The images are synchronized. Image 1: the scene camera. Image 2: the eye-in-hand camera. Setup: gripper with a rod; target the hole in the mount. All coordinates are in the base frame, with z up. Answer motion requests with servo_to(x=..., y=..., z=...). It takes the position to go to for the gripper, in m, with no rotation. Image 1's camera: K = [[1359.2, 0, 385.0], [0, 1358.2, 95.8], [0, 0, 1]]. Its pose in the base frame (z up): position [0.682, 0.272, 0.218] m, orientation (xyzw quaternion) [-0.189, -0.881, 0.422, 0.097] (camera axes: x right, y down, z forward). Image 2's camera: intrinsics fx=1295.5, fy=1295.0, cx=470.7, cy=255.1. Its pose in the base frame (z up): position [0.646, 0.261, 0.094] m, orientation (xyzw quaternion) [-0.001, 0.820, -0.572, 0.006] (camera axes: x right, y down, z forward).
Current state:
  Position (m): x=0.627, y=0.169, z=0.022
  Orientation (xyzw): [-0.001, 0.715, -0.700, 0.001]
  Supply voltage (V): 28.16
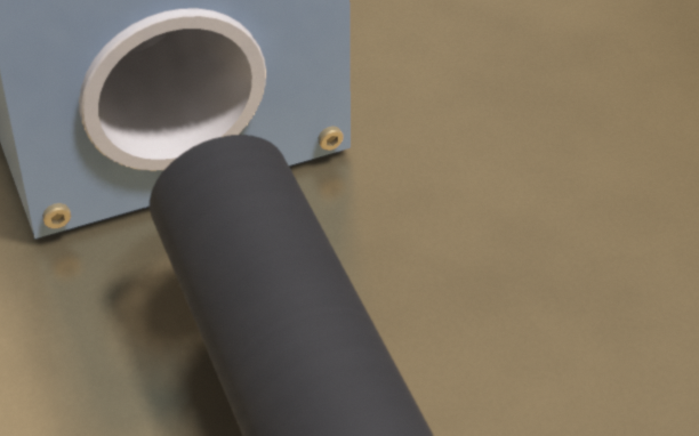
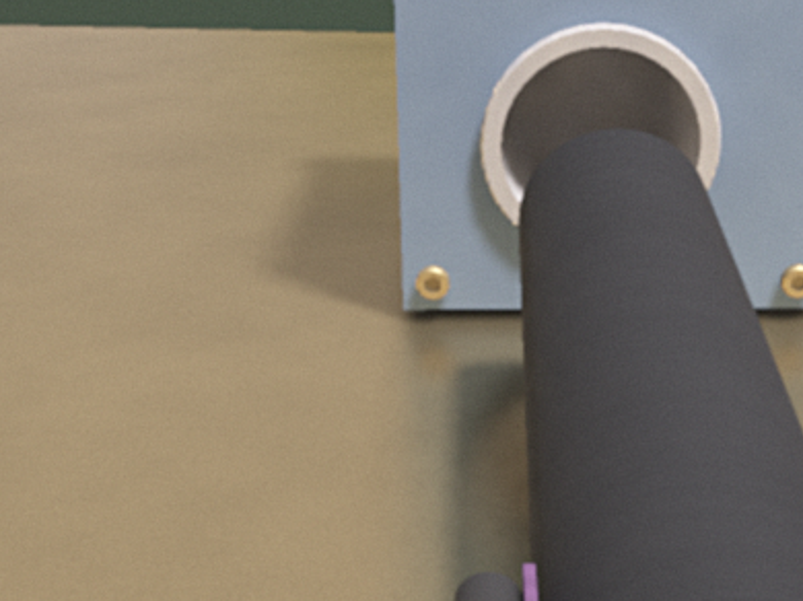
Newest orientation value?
[-0.001, 0.715, -0.700, 0.001]

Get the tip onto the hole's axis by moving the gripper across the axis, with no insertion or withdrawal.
servo_to(x=0.627, y=0.169, z=0.026)
